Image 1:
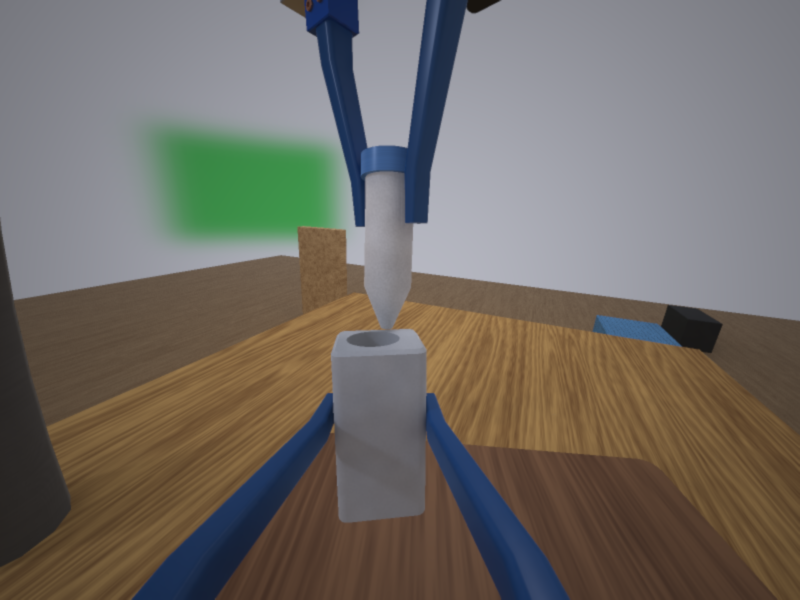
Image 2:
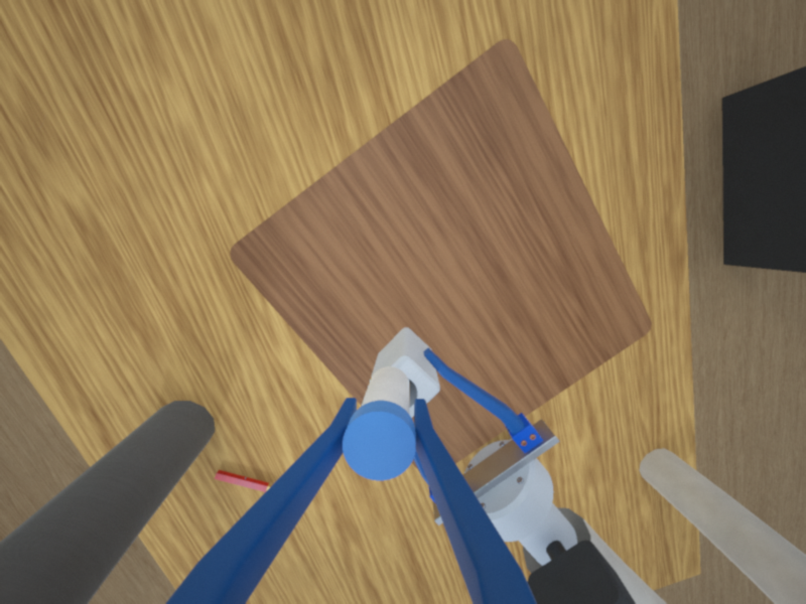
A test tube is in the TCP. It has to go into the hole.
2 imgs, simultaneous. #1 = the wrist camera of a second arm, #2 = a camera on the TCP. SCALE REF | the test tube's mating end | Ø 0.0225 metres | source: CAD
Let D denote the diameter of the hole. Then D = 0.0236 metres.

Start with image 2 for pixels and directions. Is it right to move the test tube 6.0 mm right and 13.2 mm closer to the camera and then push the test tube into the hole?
Not yet. That move goes the wrong way. Swing the test tube's rear end 3° farther from the camera, pivoting on its leading end. Move the test tube 6.0 mm right and 13.2 mm farther from the camera. Then push it straight in.
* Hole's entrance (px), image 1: [373, 338]
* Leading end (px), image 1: [386, 327]
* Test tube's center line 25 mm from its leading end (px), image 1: [387, 276]
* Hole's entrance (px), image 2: [399, 393]
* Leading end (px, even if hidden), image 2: [391, 373]
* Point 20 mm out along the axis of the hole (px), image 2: [398, 409]
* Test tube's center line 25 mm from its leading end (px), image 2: [389, 389]
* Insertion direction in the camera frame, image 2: [0.01, -0.17, 0.99]
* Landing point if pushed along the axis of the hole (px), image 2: [391, 373]
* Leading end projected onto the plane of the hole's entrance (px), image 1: [386, 330]
